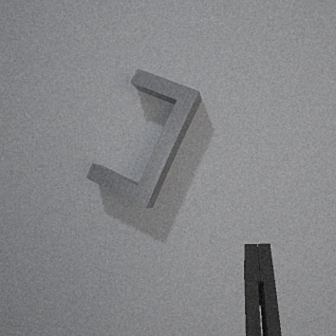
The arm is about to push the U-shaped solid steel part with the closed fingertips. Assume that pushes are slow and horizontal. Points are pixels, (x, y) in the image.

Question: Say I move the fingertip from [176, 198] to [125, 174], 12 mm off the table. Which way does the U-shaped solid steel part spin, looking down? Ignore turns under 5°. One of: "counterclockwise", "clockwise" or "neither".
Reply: clockwise
